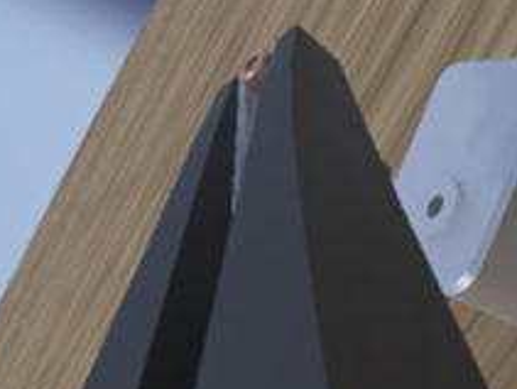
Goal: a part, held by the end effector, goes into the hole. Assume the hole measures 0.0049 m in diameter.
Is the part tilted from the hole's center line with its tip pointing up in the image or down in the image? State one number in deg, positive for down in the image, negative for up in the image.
11

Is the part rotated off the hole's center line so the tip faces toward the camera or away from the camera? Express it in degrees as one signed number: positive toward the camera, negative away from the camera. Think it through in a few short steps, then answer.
If it were straight, the part would be seen about 62° from end-on
It's seen about 55° from end-on
Its rear end leans 62 - 55 = 7° toward the camera, so its tip points away from the camera
So: -7

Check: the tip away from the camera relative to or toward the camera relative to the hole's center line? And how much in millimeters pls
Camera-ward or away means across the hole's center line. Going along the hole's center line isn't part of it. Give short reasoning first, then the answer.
Tip at (385, 176), hole at (435, 206)
Gap along the axis ≈ 15.1 mm
Pushed straight in, it lands at (449, 209)
Its miss has a component of 13.9 px toward the camera
Scale that way ≈ 2.94 px/mm
Offset = 13.9 / 2.94 = 4.7 mm
So: toward, 4.7 mm
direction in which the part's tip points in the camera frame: [0.75, 0.59, 0.30]
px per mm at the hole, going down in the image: 5.4
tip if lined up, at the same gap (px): (372, 174)
